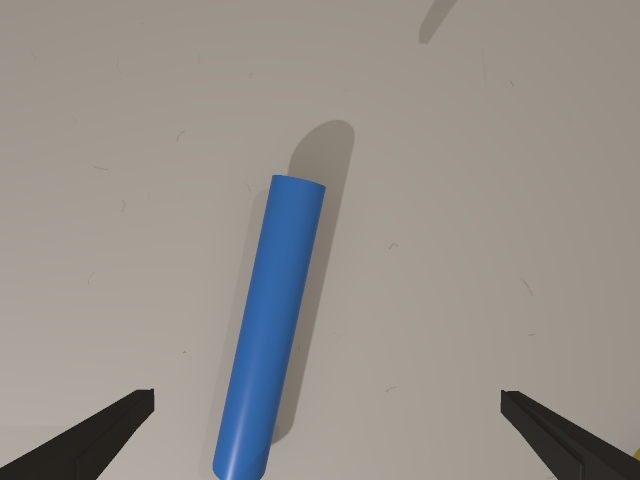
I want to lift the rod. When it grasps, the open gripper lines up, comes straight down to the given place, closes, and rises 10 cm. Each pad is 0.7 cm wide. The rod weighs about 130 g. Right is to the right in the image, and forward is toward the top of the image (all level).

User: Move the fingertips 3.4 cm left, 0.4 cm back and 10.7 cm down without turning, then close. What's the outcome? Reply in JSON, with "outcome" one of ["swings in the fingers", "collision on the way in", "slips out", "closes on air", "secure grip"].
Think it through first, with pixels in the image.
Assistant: Open fingertips: (187, 317) and (352, 317)
Their height above the table: 1.6 cm
Way in: clear.
The fingers overlap it by 1.6 cm from their tips.
Width at the pads: 3.4 cm
Once gripped, the pads press on it about 15° from head-on.
Weight: about 130 g
Center of mass: (268, 325), 0.5 cm horizontally from the middle of where it's gripped
The pads can hold that.
Answer: {"outcome": "secure grip"}

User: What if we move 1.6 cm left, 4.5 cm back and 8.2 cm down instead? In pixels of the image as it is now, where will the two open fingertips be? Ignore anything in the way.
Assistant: (202, 405) and (389, 406)

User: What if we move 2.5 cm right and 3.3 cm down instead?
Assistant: (261, 357) and (522, 357)
